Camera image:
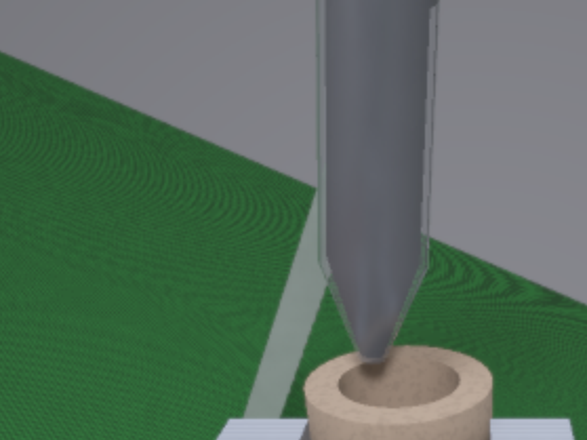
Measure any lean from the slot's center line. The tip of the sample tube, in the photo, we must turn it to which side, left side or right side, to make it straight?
right
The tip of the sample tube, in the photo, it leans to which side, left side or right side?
left
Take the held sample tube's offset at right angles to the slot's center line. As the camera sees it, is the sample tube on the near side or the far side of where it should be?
the far side
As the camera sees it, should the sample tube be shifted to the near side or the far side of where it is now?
the near side
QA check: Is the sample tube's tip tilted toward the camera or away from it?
The tip is tilted 8° toward the camera.
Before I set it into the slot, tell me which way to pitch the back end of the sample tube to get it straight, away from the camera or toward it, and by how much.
Toward the camera by 8°
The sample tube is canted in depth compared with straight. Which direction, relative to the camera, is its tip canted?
Toward the camera
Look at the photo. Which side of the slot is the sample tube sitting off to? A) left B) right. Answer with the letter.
A
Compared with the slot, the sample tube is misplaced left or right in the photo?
Left
